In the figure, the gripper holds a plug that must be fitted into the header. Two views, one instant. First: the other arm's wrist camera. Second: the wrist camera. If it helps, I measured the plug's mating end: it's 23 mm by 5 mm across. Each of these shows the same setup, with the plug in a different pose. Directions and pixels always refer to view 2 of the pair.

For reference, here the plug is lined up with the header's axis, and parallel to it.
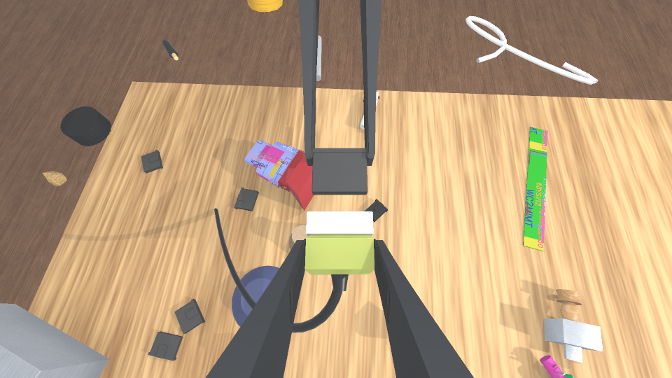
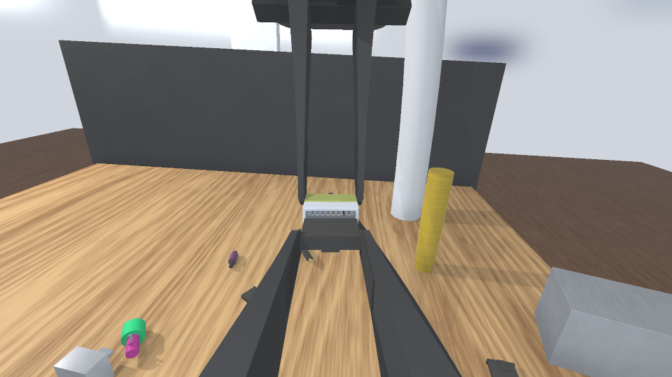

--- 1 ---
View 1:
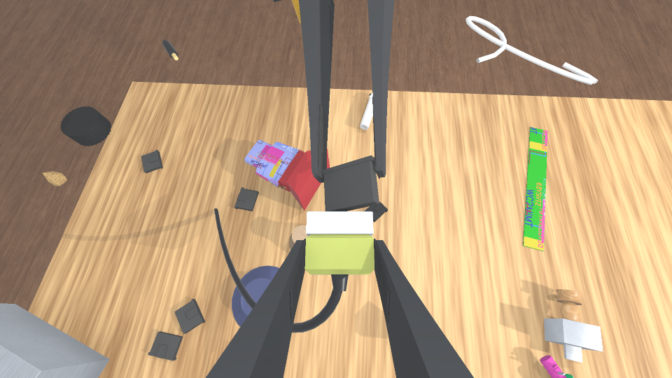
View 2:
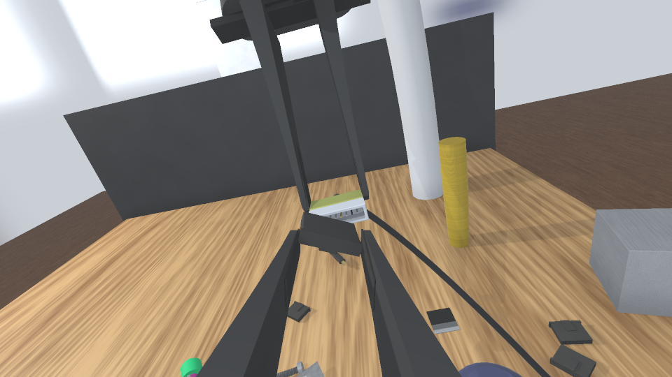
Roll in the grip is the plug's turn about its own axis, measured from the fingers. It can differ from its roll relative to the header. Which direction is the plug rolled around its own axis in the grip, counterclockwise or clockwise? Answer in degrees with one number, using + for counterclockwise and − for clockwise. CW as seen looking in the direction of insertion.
-16
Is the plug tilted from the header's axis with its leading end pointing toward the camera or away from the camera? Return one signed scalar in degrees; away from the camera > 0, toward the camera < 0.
-2
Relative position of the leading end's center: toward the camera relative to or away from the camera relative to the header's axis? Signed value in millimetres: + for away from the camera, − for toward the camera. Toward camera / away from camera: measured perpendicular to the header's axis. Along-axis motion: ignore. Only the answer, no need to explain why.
0.9
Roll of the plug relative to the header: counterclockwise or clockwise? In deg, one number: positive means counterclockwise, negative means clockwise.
-31
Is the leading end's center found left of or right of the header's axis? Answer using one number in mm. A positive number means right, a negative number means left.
-4.8
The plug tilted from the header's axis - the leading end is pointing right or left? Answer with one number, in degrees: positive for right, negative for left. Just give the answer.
-4
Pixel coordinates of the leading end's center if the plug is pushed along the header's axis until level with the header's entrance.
x=327, y=220
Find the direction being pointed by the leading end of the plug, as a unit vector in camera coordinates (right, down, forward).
[-0.09, -0.30, 0.95]
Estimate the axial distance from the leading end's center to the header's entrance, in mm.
1.9 mm

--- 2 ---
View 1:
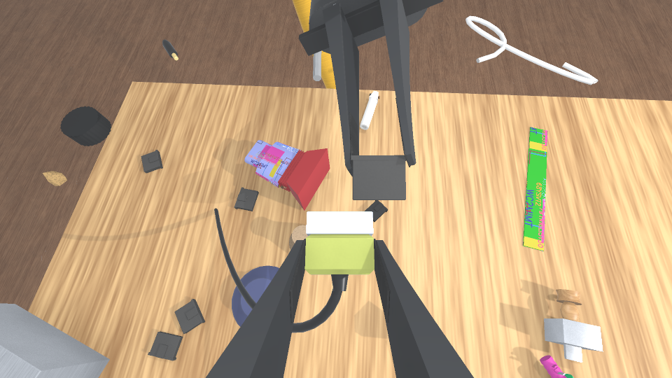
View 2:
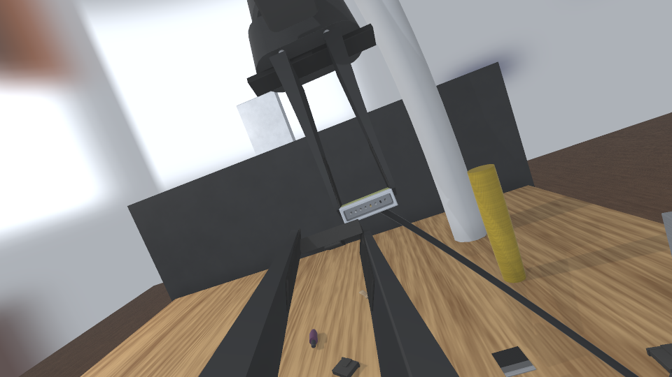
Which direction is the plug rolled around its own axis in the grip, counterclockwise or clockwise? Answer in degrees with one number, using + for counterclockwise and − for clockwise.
18
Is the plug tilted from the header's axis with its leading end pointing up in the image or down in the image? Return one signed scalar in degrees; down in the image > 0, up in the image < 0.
15
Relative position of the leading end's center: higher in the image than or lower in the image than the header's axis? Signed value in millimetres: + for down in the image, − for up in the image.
13.5
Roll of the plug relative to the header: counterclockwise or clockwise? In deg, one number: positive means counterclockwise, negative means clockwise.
-2
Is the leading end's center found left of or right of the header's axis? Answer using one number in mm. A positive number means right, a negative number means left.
-13.1
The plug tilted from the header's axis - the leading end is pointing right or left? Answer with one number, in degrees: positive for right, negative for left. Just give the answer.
6
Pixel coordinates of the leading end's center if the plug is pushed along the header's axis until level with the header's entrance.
x=340, y=236
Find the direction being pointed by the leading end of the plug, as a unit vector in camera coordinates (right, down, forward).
[0.17, 0.22, 0.96]
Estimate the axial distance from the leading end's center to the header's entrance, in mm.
7.7 mm
